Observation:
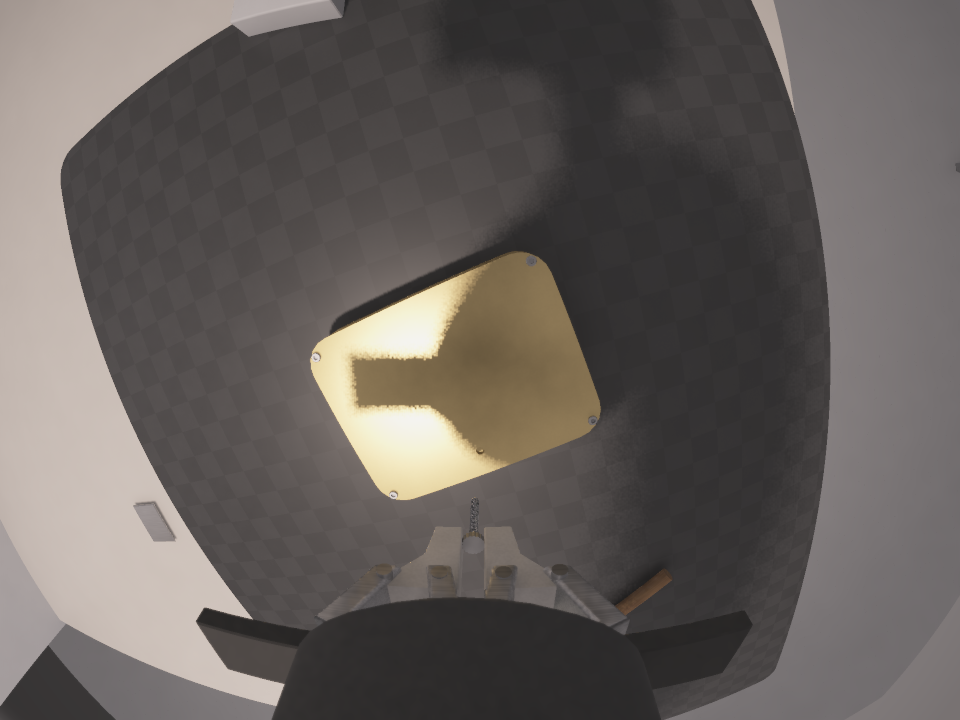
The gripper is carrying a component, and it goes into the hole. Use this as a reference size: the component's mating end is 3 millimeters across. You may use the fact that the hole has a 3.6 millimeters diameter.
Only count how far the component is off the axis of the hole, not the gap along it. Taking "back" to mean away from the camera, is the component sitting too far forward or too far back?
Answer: too far back
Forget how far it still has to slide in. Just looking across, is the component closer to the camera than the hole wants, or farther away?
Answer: farther away
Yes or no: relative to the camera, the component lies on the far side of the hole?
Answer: Yes
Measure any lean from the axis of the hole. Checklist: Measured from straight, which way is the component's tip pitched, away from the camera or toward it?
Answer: The tip is pitched 4° away from the camera.
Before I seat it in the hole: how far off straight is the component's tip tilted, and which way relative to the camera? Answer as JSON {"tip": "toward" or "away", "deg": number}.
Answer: {"tip": "away", "deg": 4}
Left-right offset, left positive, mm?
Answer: 1.5 mm
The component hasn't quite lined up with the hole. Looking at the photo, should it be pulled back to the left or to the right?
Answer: It should be pulled back to the right.
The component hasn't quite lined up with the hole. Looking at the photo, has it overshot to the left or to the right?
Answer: It has overshot to the left.
